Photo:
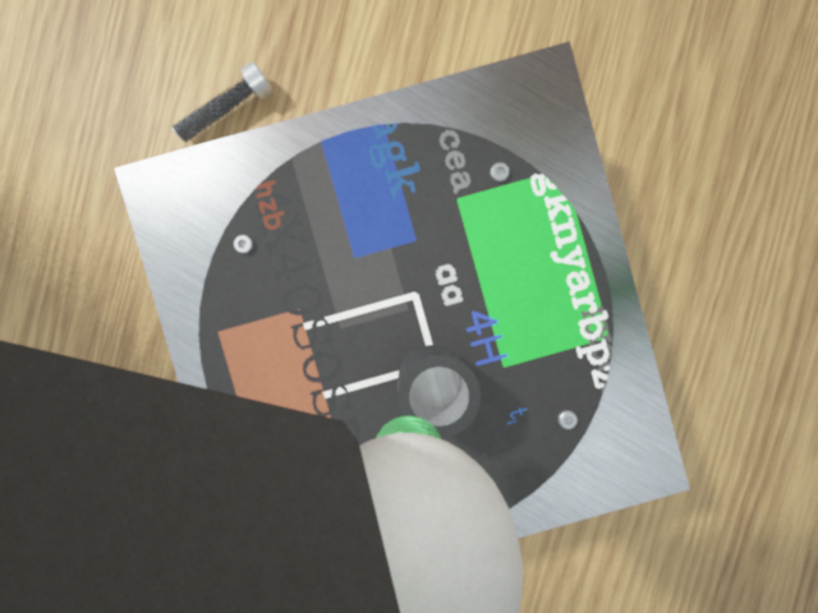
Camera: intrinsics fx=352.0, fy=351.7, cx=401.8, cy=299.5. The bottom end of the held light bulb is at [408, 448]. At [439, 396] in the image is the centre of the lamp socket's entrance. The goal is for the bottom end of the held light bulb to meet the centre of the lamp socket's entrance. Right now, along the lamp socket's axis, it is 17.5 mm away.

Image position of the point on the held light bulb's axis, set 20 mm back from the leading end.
[407, 503]
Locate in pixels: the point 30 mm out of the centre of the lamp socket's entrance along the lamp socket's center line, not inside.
[459, 449]
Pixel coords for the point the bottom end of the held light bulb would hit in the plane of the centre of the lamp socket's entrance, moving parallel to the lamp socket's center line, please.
[406, 418]
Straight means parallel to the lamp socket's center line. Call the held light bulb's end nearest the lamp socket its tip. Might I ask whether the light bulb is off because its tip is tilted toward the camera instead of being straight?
No
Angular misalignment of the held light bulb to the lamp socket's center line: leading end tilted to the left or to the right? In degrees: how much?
1 deg right
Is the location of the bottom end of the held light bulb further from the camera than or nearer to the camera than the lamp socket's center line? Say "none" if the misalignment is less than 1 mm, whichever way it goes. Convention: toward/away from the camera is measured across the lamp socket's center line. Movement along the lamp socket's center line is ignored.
Further
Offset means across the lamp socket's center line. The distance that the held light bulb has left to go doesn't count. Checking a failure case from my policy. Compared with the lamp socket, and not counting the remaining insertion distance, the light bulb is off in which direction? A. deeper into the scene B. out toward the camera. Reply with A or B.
A
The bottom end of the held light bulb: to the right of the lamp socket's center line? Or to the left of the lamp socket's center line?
Left
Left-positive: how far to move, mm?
-9.1 mm
